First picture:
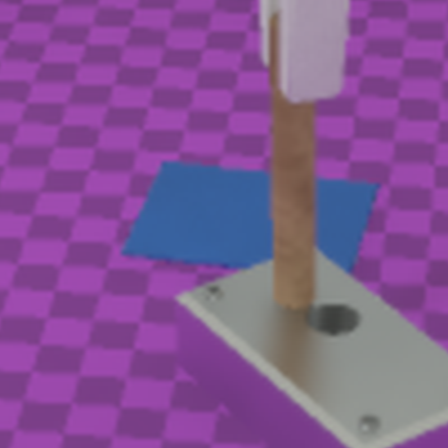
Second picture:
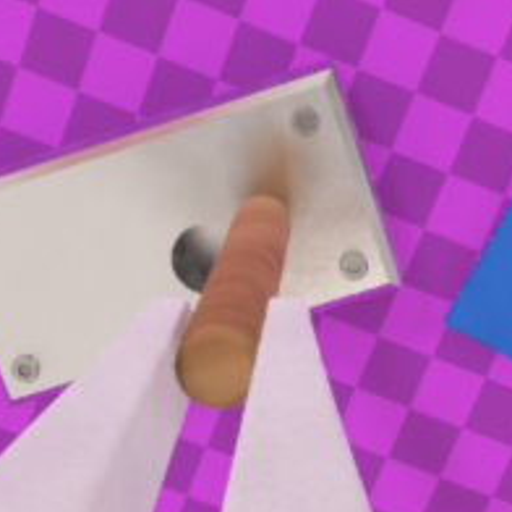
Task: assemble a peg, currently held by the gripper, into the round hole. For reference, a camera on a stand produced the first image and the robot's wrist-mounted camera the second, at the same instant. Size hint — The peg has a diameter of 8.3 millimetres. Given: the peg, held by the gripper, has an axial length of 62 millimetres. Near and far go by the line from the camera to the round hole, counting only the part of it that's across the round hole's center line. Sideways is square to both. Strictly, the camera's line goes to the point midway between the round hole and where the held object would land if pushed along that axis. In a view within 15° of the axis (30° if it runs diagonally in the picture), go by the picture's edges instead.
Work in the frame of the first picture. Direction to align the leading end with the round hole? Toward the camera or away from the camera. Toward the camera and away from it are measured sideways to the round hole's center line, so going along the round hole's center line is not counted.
toward
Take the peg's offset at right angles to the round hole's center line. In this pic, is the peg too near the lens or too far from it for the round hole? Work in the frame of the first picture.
Too far
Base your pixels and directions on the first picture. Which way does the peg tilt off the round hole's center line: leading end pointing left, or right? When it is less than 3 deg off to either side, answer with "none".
none
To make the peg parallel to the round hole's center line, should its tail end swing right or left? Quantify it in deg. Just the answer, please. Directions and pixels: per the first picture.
right, 0.8 deg
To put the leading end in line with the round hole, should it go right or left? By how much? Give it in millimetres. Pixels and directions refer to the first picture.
right, 7.6 mm
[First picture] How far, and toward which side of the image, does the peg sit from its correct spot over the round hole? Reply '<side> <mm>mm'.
left 7.6mm
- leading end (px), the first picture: x=294, y=299
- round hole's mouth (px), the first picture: x=333, y=319
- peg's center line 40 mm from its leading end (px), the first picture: x=292, y=122
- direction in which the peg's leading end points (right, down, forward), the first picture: [0.04, 0.84, 0.54]
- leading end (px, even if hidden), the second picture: x=263, y=223
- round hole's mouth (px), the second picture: x=207, y=259
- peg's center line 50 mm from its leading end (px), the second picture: x=229, y=330
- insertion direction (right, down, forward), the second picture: [0.00, -0.29, 0.96]
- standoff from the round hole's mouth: 0.2 mm
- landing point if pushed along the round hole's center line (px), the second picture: x=263, y=223
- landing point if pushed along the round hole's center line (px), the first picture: x=294, y=300
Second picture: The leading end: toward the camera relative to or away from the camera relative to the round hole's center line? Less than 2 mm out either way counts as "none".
toward
